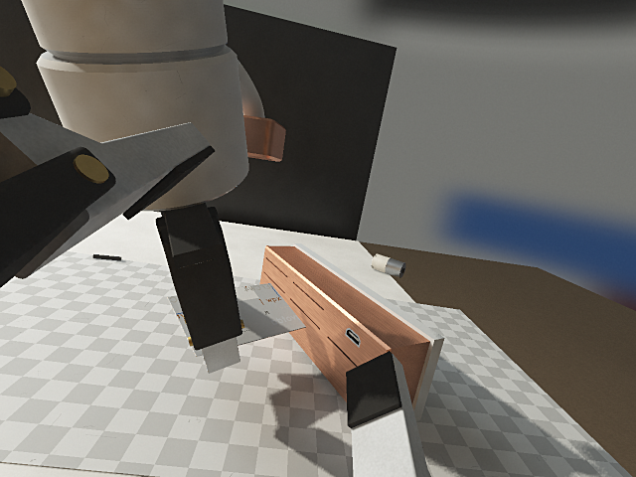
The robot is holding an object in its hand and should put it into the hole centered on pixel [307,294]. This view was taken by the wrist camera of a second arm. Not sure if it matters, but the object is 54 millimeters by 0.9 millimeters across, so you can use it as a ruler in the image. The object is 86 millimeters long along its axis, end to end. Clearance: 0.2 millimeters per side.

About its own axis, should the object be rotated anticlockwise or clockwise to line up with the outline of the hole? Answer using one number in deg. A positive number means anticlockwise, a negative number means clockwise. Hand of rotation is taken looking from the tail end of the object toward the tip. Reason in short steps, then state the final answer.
Across its tip, its midline runs from [271, 284] to [305, 325]
Matched to the hole, that would run from [269, 291] to [307, 318]
So it's rolled about 16° clockwise
=> 16
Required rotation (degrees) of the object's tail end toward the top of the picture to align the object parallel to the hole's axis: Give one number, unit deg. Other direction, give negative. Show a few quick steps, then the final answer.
Tip at [287, 304]
50 mm back along its center line: [231, 314]
If it were straight, that would be at [225, 308]
The difference has a component of 6.2 px toward the bottom of the picture
At about 1.42 px/mm, that's 6.2 / 1.42 = 4.4 mm
Its tail end leans asin(4.4 / 50) = 5° that way, so its tip points toward the top of the picture
=> 5
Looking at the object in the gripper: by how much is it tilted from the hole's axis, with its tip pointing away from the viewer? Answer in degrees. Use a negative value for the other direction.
11
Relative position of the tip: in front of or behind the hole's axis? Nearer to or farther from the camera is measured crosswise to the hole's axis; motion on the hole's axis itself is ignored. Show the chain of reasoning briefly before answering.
Tip at [287, 304], hole at [307, 294]
Gap along the axis ≈ 17.4 mm
Pushed straight in, it lands at [305, 302]
Its miss has a component of 1.8 px away from the viewer
Scale that way ≈ 0.59 px/mm
Offset = 1.8 / 0.59 = 3.1 mm
=> Behind
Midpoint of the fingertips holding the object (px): [212, 321]
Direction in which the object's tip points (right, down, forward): [0.73, -0.02, 0.69]
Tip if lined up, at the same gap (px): [288, 296]
